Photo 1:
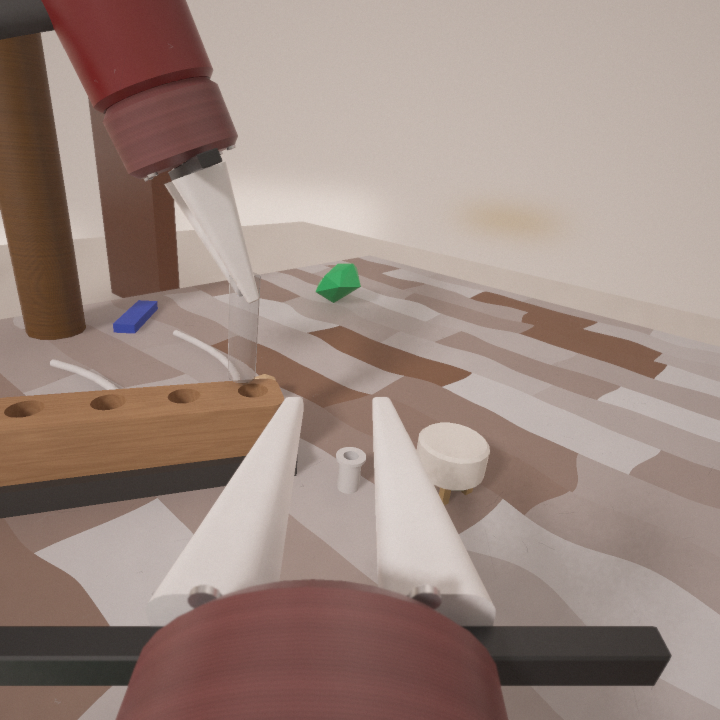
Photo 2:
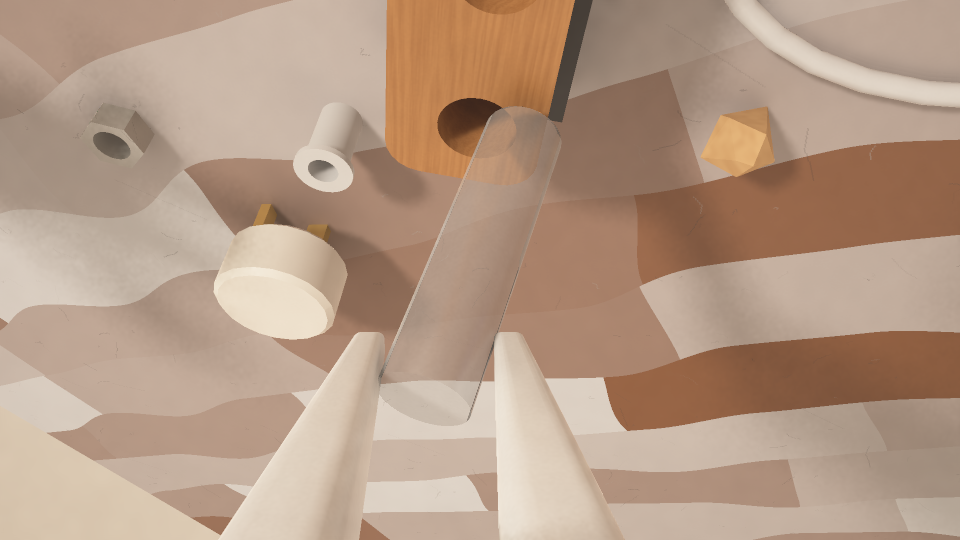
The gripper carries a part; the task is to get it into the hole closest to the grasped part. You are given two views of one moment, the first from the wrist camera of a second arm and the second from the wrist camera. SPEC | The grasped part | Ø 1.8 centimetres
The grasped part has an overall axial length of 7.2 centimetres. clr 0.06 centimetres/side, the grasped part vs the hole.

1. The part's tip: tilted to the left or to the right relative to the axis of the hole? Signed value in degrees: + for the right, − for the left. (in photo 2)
+8.4
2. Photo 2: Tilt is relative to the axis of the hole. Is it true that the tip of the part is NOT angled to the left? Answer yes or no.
yes
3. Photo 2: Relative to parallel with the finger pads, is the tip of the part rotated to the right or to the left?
Right
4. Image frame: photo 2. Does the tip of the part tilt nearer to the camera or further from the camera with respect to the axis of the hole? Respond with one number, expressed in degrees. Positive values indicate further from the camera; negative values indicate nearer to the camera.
-1.2
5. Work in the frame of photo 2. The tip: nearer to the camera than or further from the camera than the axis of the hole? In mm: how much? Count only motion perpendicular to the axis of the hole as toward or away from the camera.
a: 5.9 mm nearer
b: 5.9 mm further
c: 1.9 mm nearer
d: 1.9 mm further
a
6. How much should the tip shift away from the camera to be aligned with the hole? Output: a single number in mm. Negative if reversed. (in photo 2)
+5.9
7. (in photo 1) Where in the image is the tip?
(241, 376)
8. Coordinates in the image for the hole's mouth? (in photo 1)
(253, 390)
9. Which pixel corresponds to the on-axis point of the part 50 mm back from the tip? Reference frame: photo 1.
(244, 309)
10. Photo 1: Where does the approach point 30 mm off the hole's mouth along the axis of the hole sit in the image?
(253, 348)
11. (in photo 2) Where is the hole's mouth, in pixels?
(476, 129)
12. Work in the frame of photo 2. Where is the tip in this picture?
(524, 134)
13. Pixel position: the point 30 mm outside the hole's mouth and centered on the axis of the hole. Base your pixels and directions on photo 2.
(456, 223)
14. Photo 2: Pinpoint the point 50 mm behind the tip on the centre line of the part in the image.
(459, 305)
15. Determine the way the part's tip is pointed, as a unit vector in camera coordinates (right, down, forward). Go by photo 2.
[0.29, -0.76, 0.58]
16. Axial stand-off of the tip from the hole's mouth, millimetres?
5.0 mm
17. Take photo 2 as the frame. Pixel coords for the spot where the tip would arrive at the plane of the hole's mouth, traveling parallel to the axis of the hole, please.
(526, 119)
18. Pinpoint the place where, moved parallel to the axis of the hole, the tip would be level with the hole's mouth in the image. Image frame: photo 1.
(241, 383)
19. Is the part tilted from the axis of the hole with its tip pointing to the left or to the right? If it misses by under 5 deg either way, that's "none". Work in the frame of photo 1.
none
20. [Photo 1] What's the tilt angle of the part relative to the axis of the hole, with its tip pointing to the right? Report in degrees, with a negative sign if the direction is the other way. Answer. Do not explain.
-2.2
